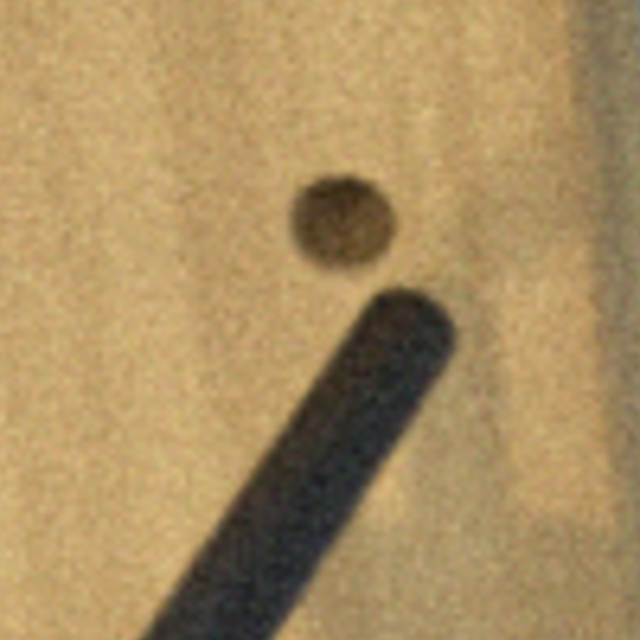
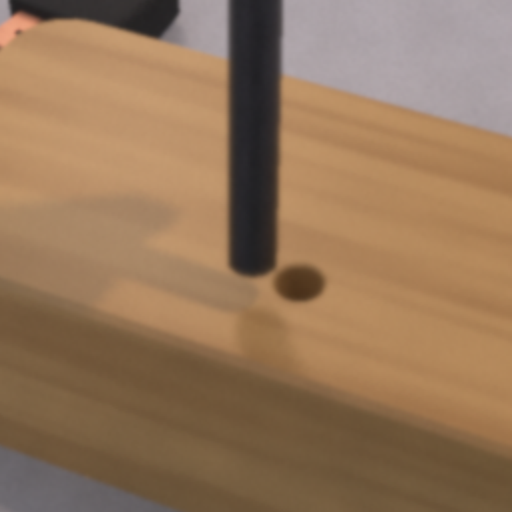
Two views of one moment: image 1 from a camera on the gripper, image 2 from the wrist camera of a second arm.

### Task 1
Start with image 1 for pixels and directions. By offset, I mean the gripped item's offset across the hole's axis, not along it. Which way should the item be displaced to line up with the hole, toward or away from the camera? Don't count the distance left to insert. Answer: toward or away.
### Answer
toward
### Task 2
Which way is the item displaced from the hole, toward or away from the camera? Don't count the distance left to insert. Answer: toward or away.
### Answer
away
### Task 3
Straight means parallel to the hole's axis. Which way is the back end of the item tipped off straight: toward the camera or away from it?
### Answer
The back end is tipped away from the camera.
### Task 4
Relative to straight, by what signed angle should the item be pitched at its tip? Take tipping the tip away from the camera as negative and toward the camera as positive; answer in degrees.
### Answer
-10.0°
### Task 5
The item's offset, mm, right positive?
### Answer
4.3 mm
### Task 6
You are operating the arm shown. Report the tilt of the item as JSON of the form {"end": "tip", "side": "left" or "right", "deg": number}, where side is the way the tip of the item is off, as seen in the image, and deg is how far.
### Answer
{"end": "tip", "side": "right", "deg": 13.1}
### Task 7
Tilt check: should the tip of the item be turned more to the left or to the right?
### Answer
left
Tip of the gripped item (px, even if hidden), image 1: (413, 323)
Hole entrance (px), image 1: (343, 225)
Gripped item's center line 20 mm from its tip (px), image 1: (243, 584)
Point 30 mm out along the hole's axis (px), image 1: (247, 573)
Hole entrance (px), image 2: (299, 282)
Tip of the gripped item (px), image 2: (252, 268)
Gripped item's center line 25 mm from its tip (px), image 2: (255, 17)
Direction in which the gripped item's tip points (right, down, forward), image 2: [-0.05, 0.87, 0.50]
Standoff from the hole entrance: 3.5 mm
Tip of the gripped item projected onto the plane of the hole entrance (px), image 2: (253, 293)
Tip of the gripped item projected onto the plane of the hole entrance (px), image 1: (421, 287)
